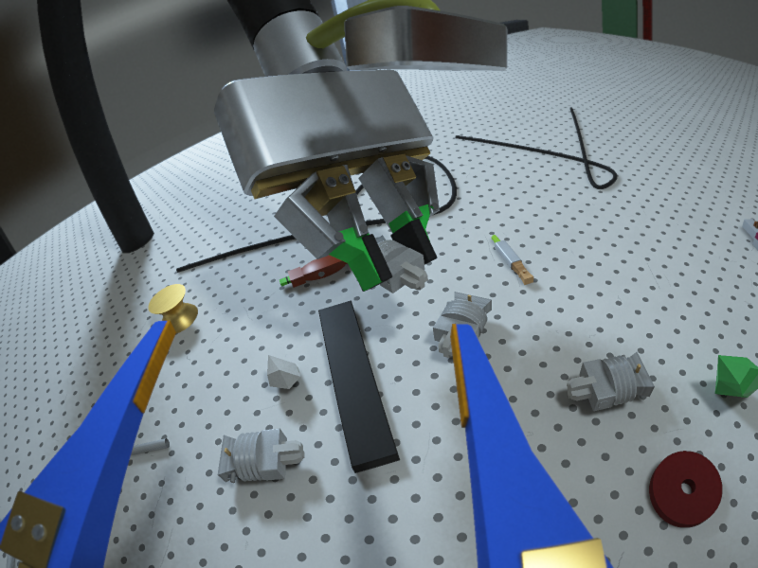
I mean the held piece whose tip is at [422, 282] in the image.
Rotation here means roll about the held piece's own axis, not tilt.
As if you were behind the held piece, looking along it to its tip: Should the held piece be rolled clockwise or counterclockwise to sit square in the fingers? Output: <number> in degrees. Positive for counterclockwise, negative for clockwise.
13.9
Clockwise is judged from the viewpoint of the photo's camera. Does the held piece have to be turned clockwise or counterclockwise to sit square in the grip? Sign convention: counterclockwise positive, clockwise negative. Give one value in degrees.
-13.9
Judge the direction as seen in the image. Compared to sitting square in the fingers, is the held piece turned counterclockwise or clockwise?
counterclockwise
